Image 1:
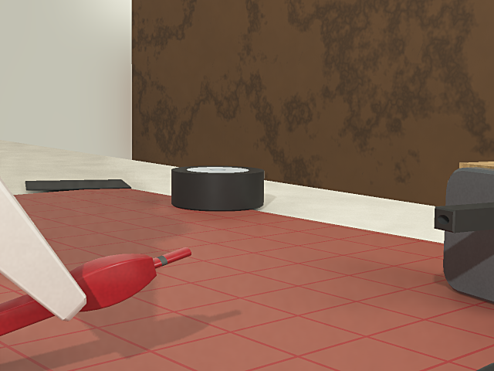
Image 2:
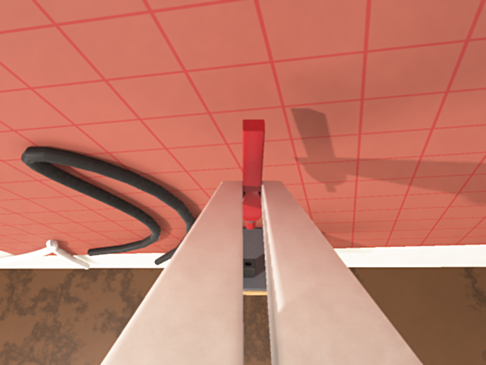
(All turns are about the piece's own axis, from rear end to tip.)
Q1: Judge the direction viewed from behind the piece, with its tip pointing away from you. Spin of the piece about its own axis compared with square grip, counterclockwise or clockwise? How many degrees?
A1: 0°
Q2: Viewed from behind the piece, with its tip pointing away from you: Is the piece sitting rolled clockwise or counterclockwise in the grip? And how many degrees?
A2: 0°
